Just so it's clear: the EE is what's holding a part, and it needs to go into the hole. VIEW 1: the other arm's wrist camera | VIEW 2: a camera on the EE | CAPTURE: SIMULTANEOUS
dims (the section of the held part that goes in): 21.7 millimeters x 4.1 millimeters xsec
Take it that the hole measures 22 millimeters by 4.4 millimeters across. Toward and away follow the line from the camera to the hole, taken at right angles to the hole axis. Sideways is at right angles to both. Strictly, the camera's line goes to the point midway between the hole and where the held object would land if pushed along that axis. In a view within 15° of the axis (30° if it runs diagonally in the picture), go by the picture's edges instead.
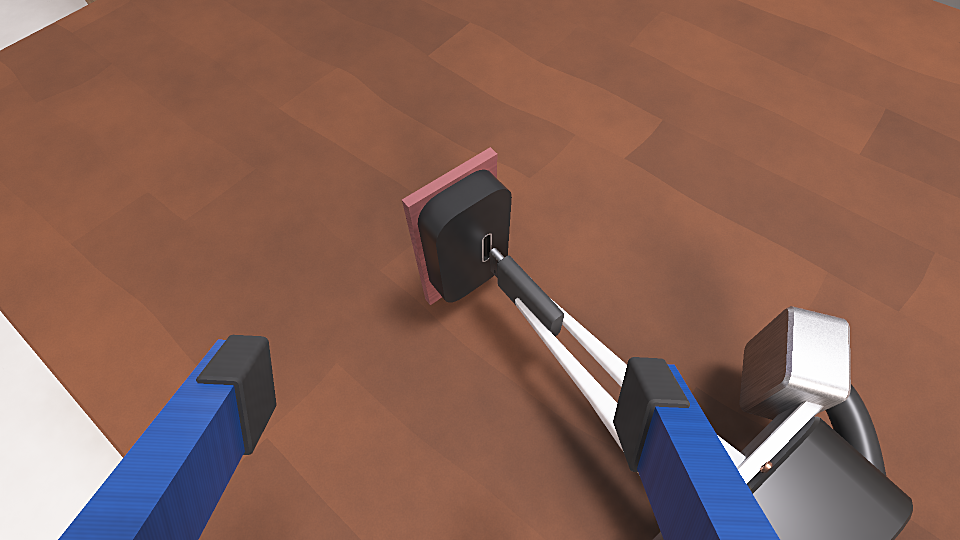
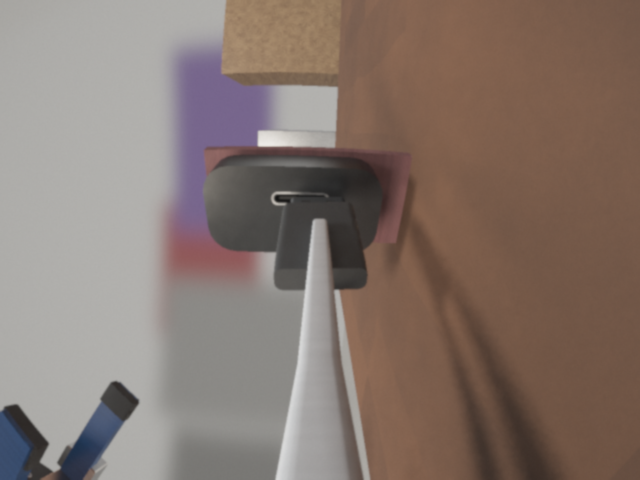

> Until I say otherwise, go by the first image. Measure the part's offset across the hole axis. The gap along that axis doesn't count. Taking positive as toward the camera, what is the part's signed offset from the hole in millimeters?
-7 mm
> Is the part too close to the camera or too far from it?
Too far
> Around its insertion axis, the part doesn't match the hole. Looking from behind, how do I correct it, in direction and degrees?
Clockwise by 3°
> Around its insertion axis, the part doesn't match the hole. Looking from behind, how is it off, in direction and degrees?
Counter-clockwise by 3°
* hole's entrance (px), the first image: x=486, y=248
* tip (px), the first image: x=492, y=259
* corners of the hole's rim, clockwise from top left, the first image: x=483, y=238, x=490, y=233, x=490, y=257, x=483, y=261
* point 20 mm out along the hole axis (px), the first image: x=512, y=276
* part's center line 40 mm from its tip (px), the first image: x=545, y=316
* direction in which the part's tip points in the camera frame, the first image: [-0.61, -0.68, 0.40]
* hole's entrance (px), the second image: x=300, y=199
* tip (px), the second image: x=318, y=201
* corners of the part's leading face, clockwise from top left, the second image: x=290, y=197, x=344, y=196, x=344, y=205, x=291, y=206
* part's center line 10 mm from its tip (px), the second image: x=318, y=213
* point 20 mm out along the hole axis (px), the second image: x=298, y=224
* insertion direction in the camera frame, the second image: [-0.02, -0.56, 0.83]
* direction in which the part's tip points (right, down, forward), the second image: [-0.02, -0.56, 0.83]
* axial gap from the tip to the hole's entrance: 4 mm
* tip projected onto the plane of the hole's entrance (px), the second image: x=317, y=197
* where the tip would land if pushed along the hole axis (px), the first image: x=488, y=254
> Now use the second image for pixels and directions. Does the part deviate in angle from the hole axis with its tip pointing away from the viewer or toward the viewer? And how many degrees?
0 degrees
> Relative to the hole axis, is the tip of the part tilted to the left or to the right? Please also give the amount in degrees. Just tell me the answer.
0 degrees
